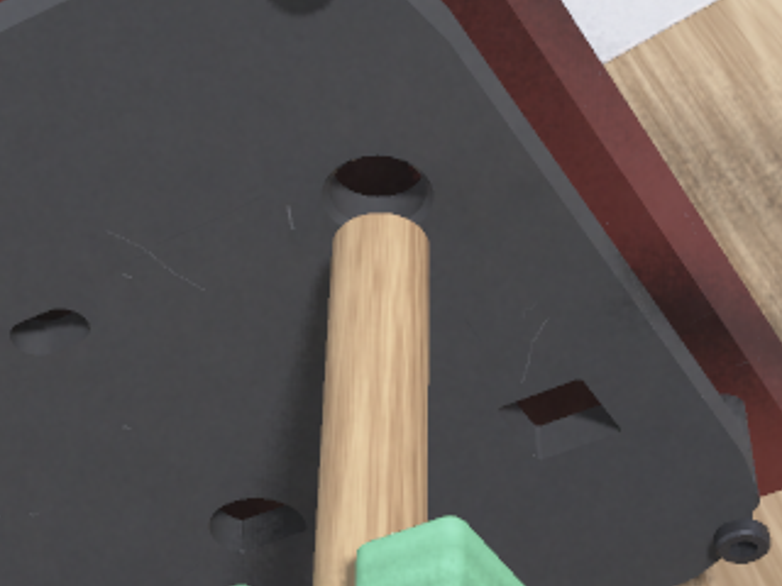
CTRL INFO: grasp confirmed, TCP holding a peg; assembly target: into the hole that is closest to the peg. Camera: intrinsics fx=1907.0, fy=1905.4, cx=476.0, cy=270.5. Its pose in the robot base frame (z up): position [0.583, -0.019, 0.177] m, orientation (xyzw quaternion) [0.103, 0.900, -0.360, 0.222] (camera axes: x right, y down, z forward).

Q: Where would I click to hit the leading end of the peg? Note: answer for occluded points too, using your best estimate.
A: x=380, y=247
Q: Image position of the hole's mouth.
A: x=377, y=196
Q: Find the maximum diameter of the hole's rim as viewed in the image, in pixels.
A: 97 px
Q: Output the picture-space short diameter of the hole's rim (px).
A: 70 px
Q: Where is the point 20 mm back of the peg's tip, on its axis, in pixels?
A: x=374, y=432
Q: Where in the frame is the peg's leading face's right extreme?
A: x=429, y=248
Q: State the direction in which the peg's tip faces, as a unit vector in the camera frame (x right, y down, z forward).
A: [-0.01, -0.72, 0.69]
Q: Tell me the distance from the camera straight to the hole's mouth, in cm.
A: 16.5 cm
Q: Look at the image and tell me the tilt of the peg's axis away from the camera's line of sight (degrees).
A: 46°
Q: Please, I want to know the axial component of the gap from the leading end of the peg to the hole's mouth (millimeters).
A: 6 mm
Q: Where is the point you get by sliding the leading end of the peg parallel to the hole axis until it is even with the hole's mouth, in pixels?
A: x=381, y=201
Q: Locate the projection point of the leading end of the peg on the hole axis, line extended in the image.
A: x=376, y=242
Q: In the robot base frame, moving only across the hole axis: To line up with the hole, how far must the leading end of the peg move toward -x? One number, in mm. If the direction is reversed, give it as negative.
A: 0
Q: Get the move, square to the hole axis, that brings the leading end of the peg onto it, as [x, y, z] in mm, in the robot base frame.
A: [0.0, 0.0, 0.7]
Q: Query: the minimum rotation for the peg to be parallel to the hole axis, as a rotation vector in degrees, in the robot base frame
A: [0, 0, 1]
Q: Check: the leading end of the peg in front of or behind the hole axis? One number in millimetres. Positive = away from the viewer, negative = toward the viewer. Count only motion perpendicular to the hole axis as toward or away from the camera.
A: 1
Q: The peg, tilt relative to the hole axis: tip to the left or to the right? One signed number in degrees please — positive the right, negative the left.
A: 1
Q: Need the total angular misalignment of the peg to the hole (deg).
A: 1°
